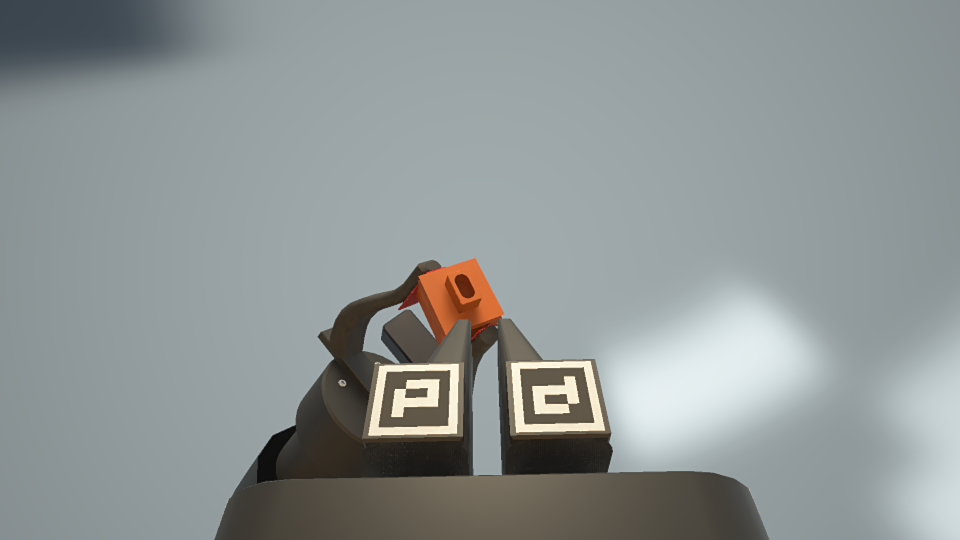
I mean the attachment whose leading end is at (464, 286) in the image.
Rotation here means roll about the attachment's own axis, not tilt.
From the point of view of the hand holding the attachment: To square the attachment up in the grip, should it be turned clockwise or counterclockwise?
clockwise

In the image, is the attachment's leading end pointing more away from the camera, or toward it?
toward

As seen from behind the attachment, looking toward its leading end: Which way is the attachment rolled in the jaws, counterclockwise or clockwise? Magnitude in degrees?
counterclockwise, 16°

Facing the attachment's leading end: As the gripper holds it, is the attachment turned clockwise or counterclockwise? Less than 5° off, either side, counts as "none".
clockwise

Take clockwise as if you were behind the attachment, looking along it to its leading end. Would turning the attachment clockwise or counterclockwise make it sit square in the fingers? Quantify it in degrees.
clockwise, 16°
